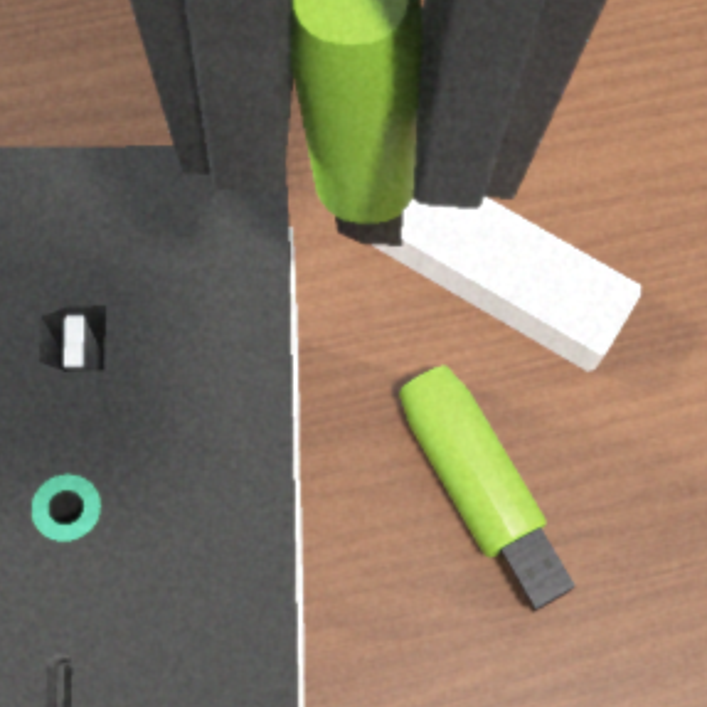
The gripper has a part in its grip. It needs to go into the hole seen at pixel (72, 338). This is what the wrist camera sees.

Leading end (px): (371, 211)
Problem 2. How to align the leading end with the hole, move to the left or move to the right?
Left
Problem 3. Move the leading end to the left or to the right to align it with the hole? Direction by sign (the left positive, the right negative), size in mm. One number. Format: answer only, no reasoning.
37
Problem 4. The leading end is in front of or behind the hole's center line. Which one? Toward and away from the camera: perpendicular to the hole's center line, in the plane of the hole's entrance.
Behind
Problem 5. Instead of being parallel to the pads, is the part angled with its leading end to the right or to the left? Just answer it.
Right
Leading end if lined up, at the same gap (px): (41, 278)
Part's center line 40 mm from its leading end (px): (355, 23)
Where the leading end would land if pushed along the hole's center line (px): (365, 277)
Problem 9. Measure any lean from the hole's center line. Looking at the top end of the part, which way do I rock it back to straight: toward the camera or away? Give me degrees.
Away from the camera, 5°
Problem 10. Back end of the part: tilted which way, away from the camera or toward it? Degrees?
Toward the camera, 5°
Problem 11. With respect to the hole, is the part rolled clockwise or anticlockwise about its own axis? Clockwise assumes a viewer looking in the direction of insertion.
Clockwise
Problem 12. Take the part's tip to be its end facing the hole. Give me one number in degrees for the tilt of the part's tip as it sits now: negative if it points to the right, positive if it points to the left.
-6°
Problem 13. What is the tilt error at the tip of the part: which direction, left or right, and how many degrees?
Right, 6°
